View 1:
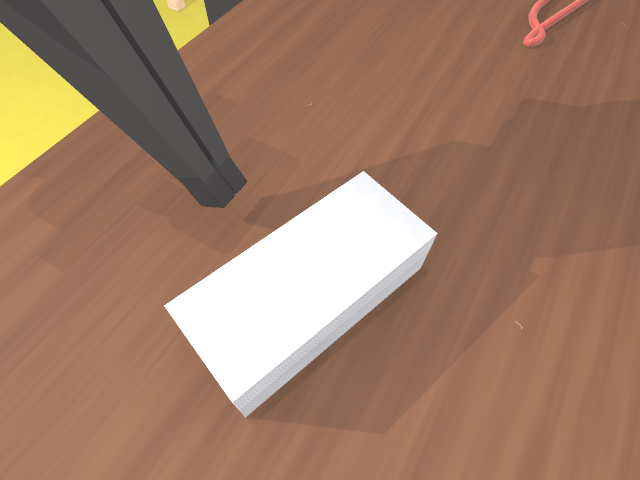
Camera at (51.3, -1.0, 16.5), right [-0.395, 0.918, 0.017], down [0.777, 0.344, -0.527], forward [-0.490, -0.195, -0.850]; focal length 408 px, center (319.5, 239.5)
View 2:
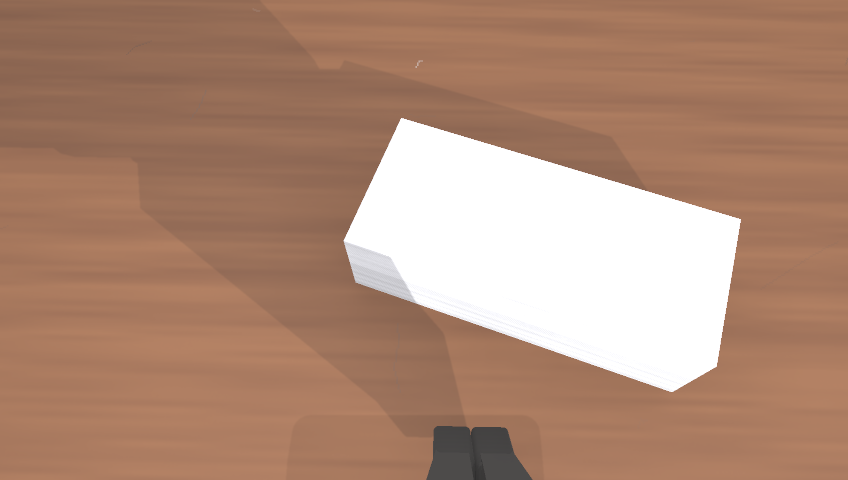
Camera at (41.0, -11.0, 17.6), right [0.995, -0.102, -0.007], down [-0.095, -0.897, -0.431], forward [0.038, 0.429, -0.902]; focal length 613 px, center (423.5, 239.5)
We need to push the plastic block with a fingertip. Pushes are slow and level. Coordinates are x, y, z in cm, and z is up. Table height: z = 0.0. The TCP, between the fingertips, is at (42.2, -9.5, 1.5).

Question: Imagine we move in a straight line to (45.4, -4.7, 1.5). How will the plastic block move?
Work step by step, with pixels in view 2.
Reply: The push goes from (469, 462) to (558, 270).
In view 2, it goes mostly up.
The center of mass is at (534, 253).
The push's line passes right of the center of mass.
Pushing up, right of the center of mass, turns it counterclockwise.
Answer: It slides, and turns counterclockwise by about 20° (seen from above).

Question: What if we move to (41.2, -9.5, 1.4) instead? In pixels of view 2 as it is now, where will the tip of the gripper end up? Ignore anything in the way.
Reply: (431, 466)

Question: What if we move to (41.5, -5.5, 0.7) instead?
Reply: (426, 321)

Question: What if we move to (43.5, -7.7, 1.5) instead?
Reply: (510, 384)
